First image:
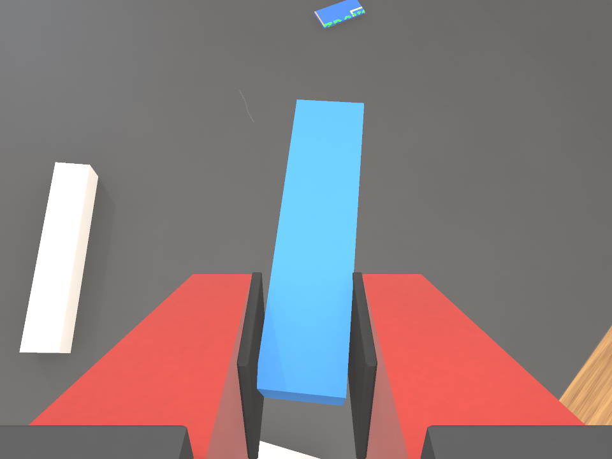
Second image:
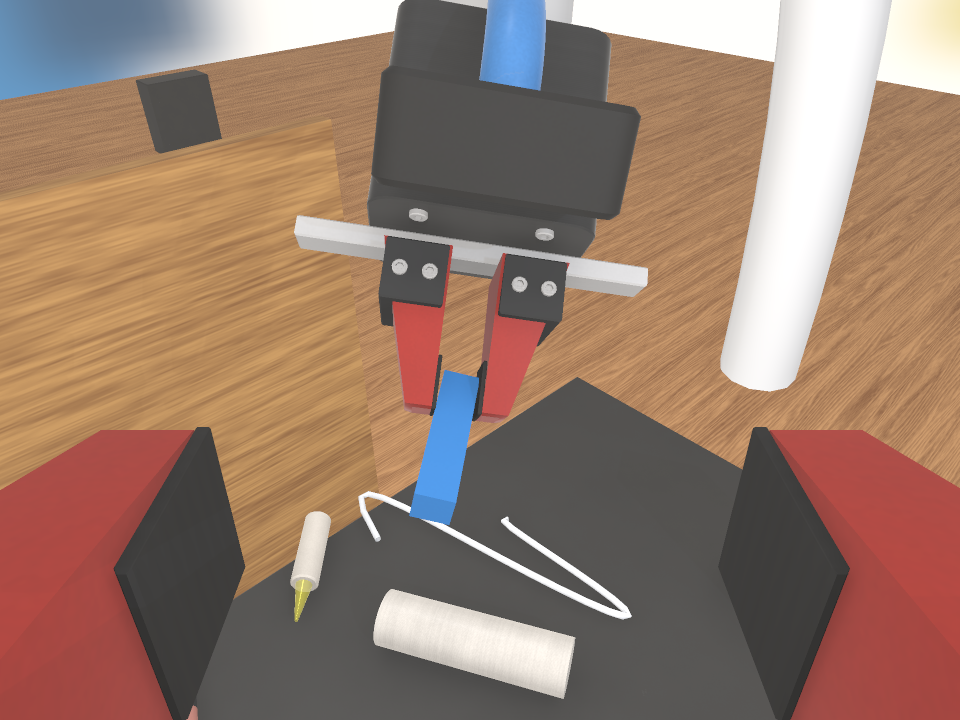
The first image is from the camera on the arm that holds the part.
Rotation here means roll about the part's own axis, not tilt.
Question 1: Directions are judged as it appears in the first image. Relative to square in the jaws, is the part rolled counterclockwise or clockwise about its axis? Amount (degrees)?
counterclockwise, 2°
